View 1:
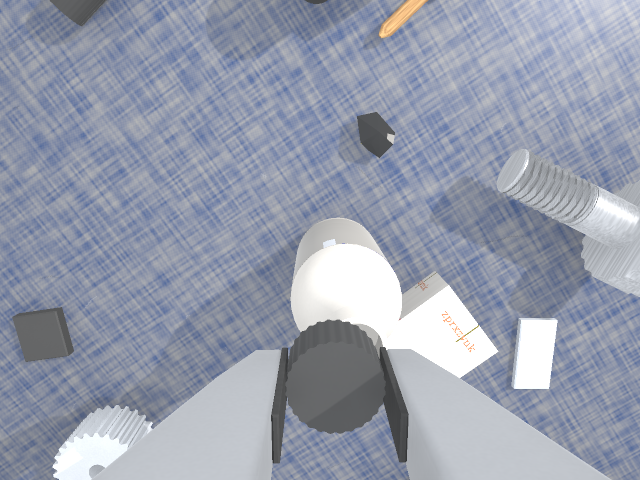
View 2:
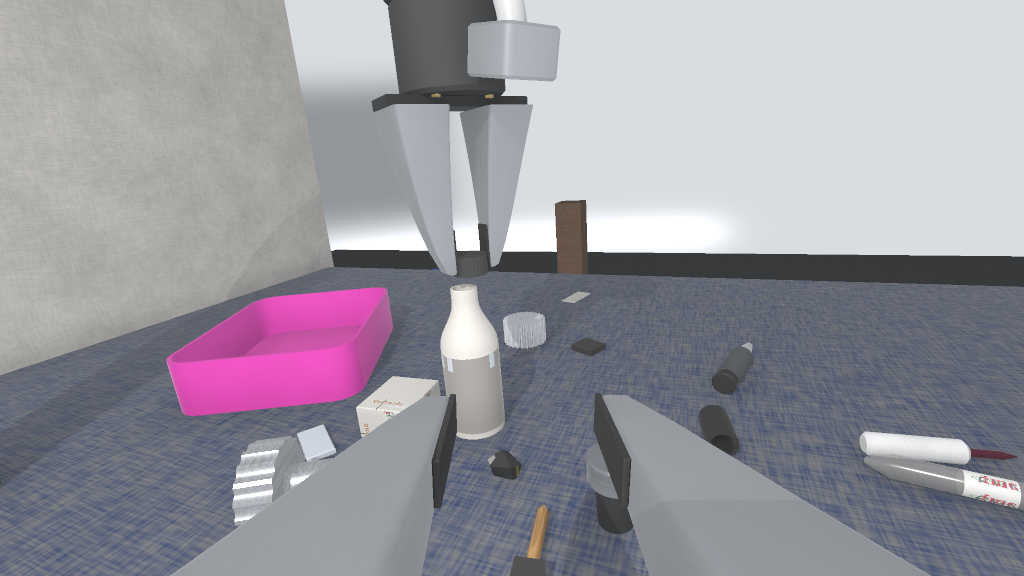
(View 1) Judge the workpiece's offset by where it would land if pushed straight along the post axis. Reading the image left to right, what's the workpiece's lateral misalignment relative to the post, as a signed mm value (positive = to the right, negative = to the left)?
-6.3 mm
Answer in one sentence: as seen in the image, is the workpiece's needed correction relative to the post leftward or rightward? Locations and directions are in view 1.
Its needed correction is rightward.
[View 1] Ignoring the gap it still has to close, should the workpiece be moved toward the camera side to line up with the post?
No
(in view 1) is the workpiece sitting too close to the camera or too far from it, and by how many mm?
too close to the camera, 1.3 mm
